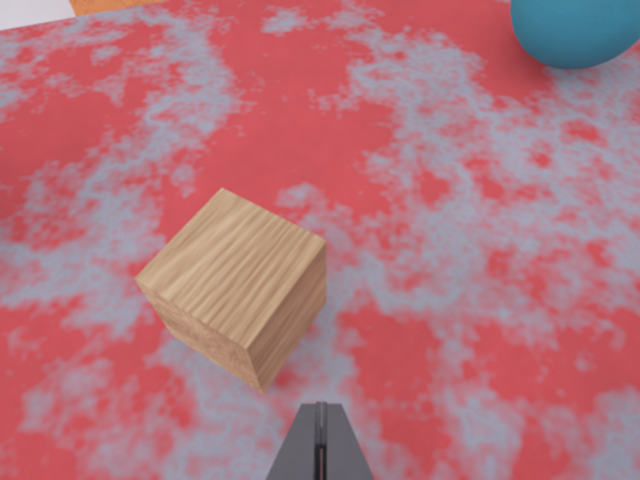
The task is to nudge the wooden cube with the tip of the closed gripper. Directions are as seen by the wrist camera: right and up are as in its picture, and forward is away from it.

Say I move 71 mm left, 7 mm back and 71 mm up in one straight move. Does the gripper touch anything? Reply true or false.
true
